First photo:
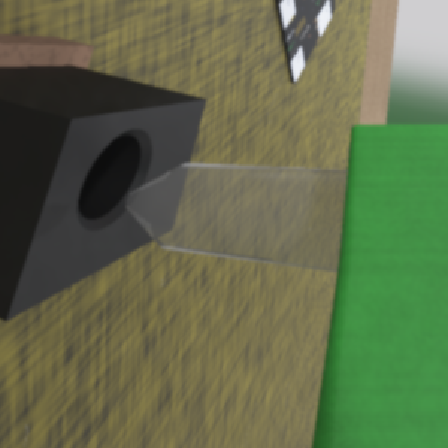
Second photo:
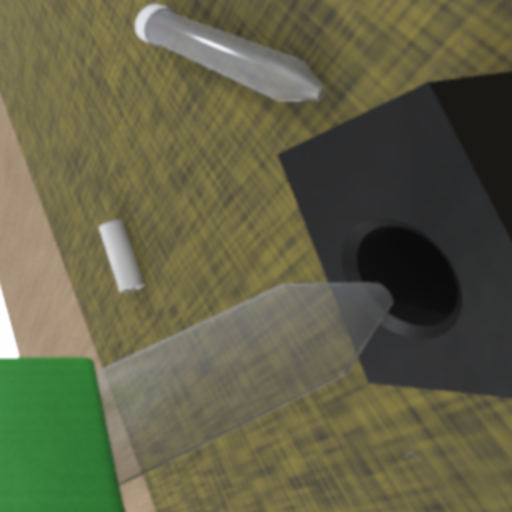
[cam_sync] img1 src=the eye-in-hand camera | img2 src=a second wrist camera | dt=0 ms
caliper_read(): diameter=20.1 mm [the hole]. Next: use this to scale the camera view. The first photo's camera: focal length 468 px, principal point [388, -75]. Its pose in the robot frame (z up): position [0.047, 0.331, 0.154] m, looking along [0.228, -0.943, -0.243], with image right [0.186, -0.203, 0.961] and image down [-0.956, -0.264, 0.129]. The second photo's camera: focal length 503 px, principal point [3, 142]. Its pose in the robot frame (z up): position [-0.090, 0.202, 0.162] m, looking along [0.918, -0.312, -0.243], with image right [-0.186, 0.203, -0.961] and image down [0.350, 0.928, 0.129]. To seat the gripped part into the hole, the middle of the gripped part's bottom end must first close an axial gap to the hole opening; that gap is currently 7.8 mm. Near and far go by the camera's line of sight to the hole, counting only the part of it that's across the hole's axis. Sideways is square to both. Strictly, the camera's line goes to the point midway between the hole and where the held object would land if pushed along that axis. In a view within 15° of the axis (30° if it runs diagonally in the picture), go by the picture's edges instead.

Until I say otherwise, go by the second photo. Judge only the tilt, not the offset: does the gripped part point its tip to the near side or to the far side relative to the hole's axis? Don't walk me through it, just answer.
Near side
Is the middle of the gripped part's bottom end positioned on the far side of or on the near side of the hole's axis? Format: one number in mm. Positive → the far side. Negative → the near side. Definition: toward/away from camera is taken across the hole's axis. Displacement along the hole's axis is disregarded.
-2.7
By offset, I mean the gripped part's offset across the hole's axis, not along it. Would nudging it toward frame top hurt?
No
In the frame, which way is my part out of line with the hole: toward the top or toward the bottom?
bottom
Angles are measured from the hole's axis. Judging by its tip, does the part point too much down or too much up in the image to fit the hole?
up
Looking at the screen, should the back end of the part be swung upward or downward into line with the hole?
upward
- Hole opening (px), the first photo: [118, 177]
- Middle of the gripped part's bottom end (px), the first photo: [133, 200]
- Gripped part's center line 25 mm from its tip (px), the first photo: [211, 207]
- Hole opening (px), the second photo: [394, 276]
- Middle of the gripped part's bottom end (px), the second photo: [382, 293]
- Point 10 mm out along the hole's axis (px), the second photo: [355, 286]
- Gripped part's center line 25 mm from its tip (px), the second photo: [268, 348]
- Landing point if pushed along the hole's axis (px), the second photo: [413, 285]
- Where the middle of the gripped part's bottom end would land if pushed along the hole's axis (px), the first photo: [108, 192]
